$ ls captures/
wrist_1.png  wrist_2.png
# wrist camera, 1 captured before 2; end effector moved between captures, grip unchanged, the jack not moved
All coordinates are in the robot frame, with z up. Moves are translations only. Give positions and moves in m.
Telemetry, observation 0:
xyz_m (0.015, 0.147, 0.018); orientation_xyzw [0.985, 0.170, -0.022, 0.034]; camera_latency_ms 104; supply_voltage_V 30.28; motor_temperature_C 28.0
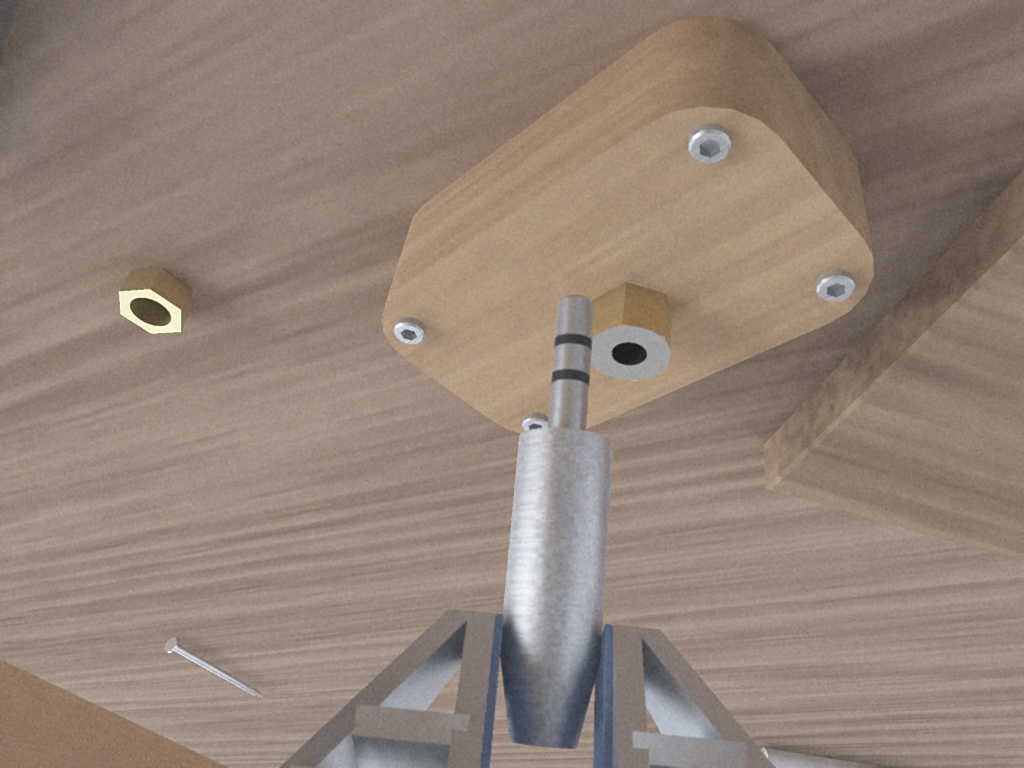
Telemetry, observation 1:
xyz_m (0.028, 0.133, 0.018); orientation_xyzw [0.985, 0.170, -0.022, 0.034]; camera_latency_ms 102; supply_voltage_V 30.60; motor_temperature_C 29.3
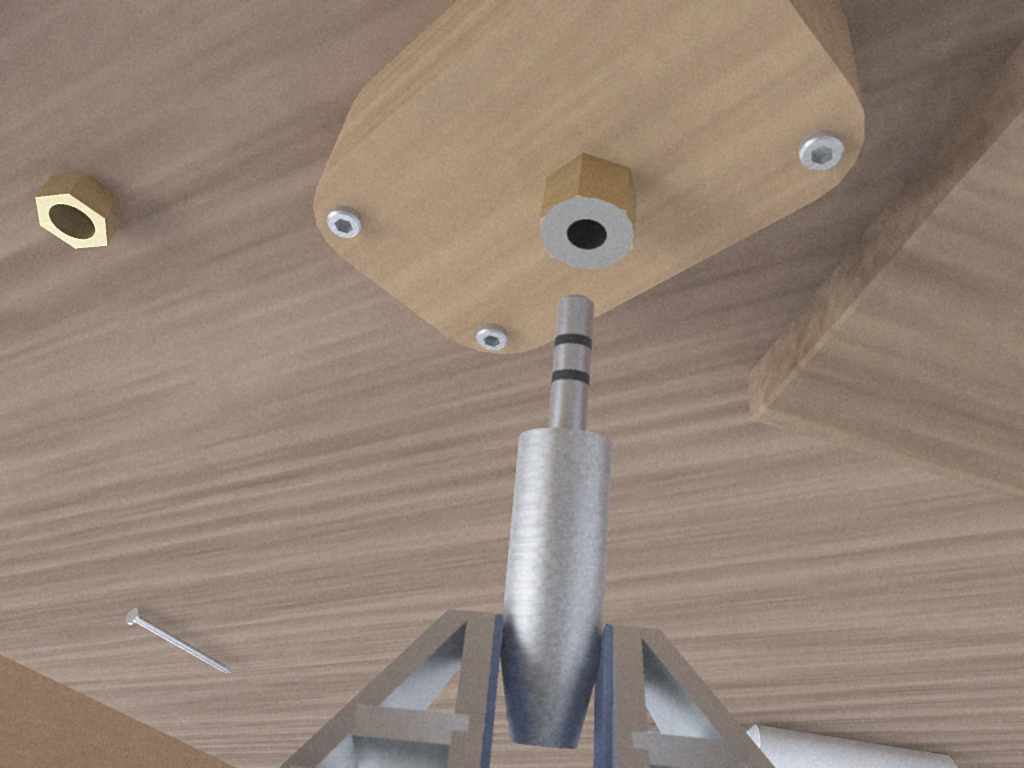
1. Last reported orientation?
[0.985, 0.170, -0.022, 0.034]
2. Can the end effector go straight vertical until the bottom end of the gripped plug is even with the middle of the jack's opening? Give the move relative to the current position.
(0.000, 0.000, -0.010)
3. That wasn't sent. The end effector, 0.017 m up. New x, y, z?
(0.028, 0.133, 0.035)
